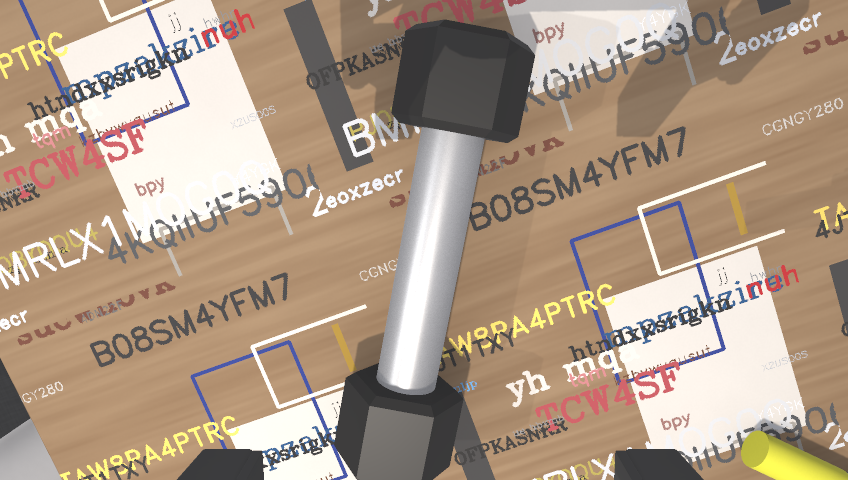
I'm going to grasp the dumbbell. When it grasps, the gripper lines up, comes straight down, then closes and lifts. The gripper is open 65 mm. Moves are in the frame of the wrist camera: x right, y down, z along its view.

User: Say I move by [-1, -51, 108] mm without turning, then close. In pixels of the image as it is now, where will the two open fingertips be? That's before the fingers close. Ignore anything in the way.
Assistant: [340, 223] and [516, 221]

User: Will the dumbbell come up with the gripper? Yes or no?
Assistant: No

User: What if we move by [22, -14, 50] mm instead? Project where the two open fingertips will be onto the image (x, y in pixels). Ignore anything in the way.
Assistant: [393, 354] and [633, 354]
